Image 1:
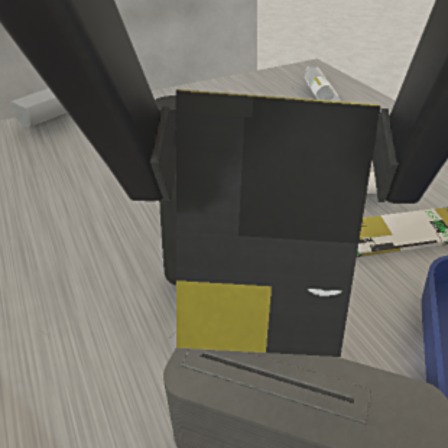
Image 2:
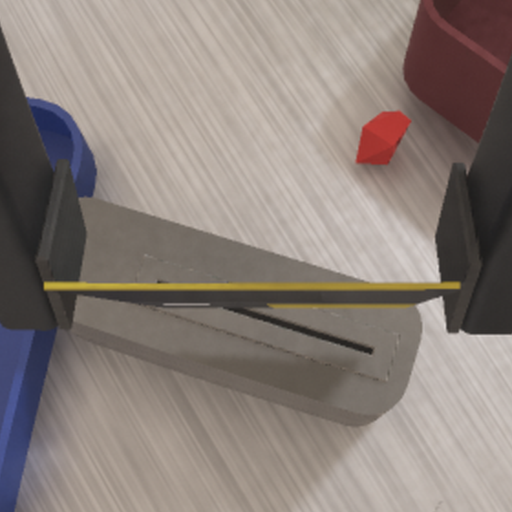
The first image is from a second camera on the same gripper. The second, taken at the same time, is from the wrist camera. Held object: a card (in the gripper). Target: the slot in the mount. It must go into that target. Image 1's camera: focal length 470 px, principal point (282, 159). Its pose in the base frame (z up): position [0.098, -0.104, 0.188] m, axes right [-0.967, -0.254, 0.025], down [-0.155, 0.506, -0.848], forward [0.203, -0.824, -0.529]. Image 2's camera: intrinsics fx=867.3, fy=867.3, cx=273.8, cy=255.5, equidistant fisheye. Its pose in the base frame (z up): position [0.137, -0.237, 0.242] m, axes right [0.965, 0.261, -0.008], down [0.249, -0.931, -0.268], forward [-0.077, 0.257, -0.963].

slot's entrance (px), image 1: (274, 376)
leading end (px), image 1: (259, 351)
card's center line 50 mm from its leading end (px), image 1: (269, 217)
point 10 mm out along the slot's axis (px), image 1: (274, 357)
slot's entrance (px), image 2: (263, 317)
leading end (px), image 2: (285, 306)
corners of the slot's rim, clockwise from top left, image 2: (159, 281), (370, 347), (368, 353), (157, 287)
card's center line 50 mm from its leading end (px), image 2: (269, 297)
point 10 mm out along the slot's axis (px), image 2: (262, 308)
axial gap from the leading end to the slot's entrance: 13 mm
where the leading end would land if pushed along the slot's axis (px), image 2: (285, 317)
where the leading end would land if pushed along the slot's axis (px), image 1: (259, 375)

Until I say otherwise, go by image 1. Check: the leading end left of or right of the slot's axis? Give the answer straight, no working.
left

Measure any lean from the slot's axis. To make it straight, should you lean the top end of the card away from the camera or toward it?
toward

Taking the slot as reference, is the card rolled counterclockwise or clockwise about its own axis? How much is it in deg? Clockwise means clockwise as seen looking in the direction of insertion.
counterclockwise, 17°

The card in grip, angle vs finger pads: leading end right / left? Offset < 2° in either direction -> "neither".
left

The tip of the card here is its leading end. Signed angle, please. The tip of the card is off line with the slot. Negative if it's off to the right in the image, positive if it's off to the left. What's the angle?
3°

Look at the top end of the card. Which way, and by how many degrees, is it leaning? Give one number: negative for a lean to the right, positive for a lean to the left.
-3°

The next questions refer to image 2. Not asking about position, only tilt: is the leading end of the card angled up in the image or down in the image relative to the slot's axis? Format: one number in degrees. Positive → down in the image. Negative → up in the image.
-11
